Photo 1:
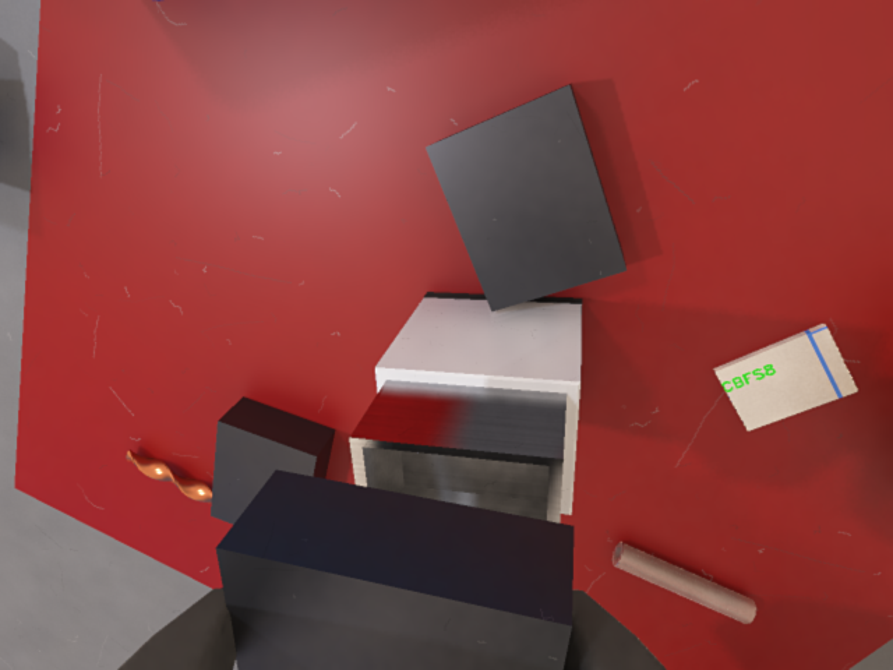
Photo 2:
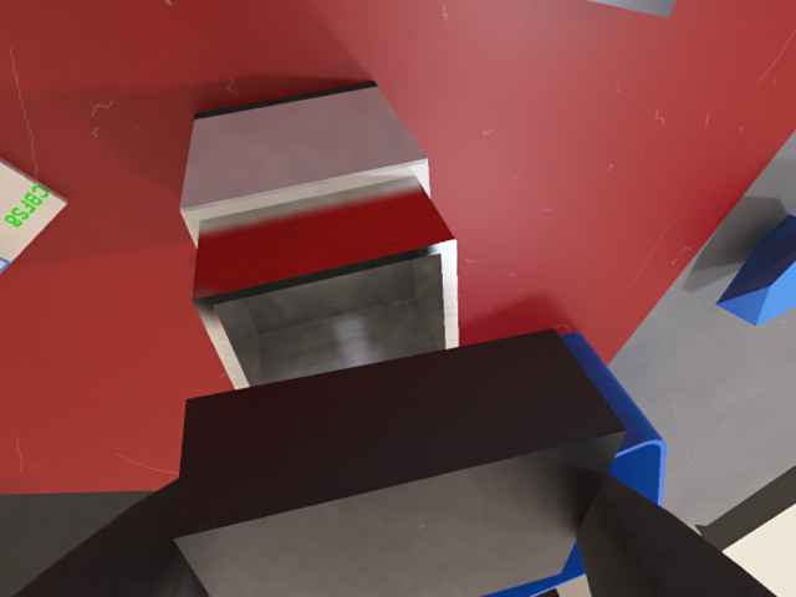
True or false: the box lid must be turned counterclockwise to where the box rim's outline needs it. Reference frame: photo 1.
True
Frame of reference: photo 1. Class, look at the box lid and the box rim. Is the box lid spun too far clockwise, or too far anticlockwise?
clockwise
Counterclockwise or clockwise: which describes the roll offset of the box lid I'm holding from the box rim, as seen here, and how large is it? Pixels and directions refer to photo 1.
Clockwise, 5°.
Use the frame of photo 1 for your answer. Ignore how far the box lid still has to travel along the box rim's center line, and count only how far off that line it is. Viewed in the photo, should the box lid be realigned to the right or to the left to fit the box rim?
Right
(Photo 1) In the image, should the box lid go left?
No
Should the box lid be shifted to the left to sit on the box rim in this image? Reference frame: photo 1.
No
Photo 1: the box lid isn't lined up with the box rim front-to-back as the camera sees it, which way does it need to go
back, away from the camera
